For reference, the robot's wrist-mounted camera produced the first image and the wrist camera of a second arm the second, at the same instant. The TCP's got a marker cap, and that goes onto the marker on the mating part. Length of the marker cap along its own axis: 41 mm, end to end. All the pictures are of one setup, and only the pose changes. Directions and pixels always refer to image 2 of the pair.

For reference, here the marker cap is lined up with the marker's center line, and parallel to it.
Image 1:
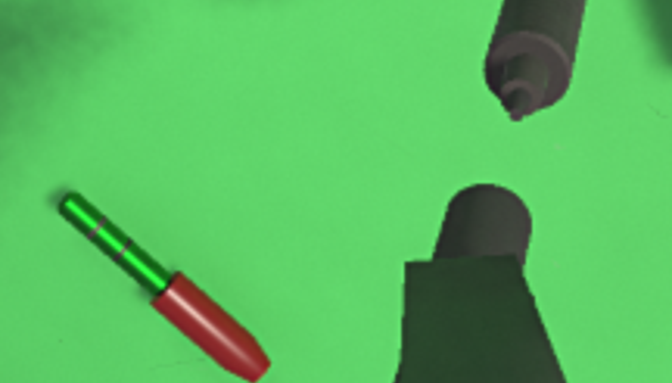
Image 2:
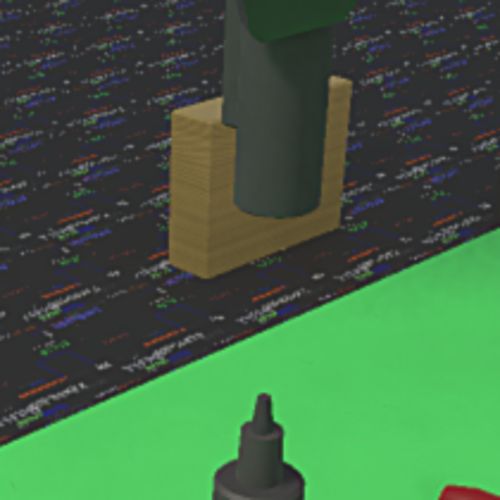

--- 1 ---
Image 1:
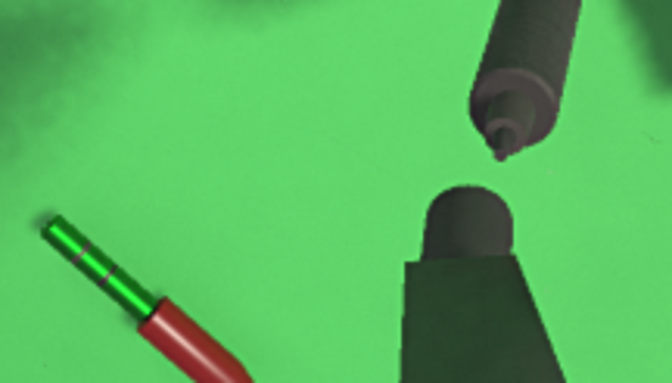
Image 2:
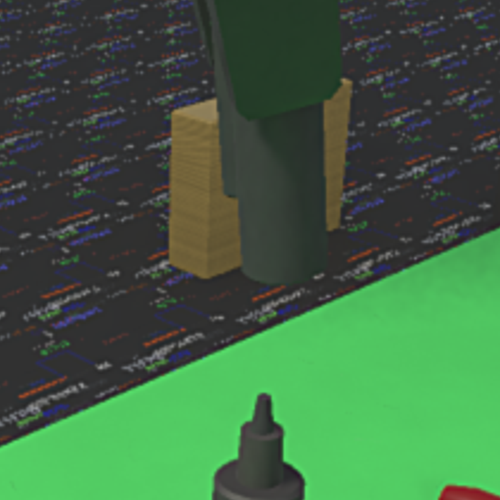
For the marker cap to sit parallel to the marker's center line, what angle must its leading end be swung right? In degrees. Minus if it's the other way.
-6
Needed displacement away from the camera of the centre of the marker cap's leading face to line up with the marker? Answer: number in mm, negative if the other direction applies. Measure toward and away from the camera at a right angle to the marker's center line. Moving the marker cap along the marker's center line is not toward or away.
+1.2
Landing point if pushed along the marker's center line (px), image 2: (275, 401)
